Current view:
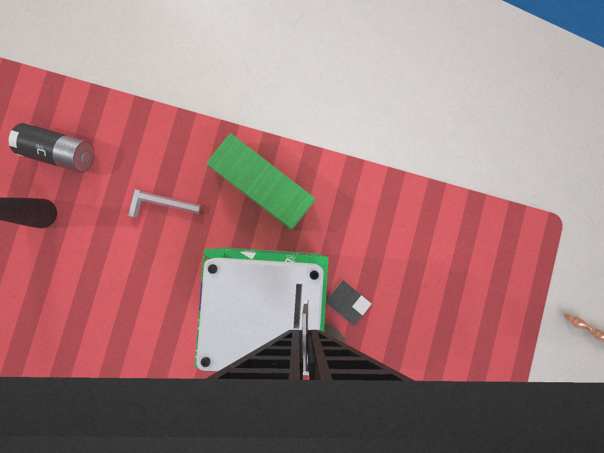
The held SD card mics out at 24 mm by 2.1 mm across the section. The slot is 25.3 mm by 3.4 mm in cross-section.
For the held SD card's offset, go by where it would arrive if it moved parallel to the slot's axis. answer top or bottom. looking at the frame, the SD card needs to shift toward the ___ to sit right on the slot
top
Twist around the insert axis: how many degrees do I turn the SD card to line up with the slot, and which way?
3°, clockwise
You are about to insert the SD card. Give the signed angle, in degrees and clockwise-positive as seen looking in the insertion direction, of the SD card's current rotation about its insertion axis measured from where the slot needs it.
-3°
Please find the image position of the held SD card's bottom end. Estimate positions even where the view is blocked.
x=306, y=322
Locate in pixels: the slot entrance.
x=297, y=306
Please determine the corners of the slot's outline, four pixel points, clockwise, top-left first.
x=296, y=283, x=302, y=284, x=299, y=328, x=293, y=328
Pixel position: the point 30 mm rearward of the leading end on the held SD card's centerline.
x=304, y=340
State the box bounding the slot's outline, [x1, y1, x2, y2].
[293, 283, 302, 328]
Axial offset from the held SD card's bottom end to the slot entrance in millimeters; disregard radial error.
Unclear when looking along the axis: roughly 3 to 24 mm. A look from the side would help.
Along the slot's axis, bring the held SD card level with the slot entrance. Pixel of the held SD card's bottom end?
x=304, y=315
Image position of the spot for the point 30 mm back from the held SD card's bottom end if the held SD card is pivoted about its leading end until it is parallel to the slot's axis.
x=310, y=339
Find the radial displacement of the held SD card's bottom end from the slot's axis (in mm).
6.2 mm
